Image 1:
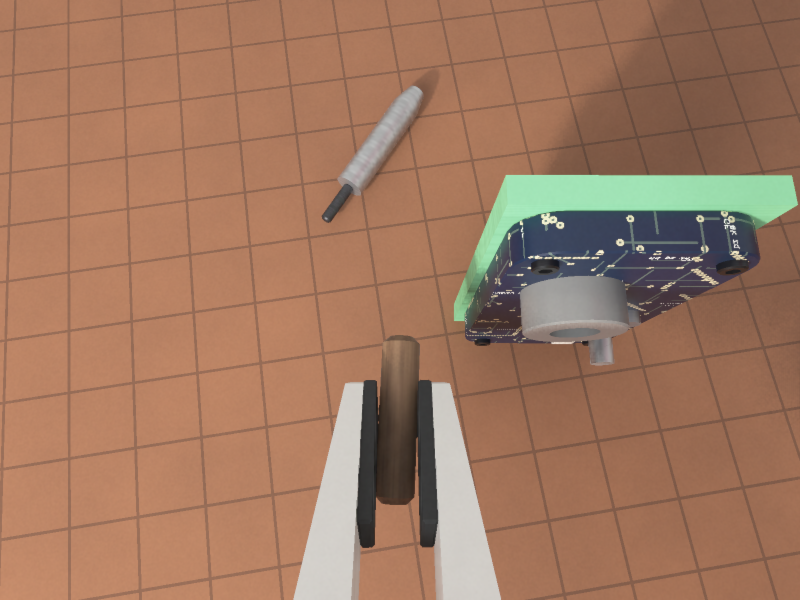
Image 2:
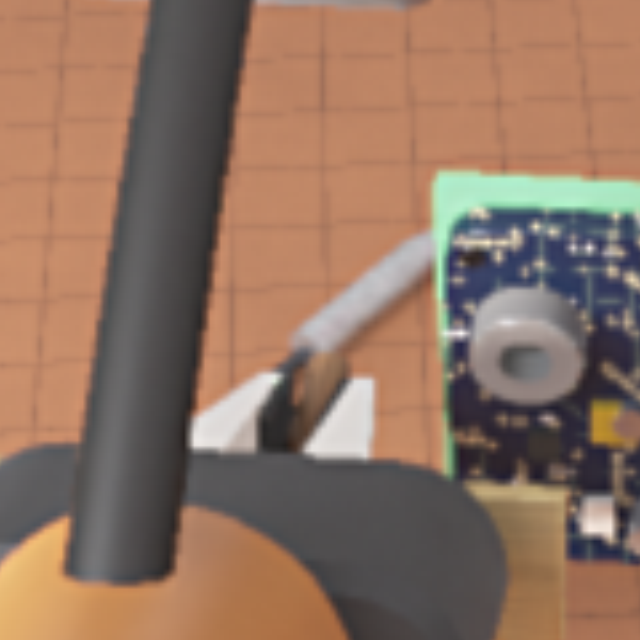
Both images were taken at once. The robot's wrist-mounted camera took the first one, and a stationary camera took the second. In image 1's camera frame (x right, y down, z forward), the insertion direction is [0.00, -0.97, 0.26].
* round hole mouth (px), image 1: (574, 333)
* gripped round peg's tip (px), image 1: (401, 337)
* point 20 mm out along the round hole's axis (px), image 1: (583, 438)
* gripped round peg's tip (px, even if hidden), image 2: (331, 362)
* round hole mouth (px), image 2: (525, 362)
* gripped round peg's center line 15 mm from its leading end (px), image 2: (315, 421)
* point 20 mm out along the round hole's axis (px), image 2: (513, 443)
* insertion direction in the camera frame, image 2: [0.06, -0.65, 0.76]
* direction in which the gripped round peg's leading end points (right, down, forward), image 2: [0.11, -0.65, 0.76]
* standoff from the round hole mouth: 0.5 mm
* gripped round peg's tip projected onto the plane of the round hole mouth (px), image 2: (332, 360)
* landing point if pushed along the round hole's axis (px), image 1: (401, 334)

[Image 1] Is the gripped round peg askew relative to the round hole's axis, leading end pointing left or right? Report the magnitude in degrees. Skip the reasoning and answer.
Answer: right, 3°

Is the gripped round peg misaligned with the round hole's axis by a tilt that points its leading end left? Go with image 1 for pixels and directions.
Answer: no

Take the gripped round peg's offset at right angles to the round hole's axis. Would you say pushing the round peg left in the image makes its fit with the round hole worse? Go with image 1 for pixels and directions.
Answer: Yes

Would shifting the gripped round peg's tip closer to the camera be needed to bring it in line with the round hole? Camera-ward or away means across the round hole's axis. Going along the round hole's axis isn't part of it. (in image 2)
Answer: yes
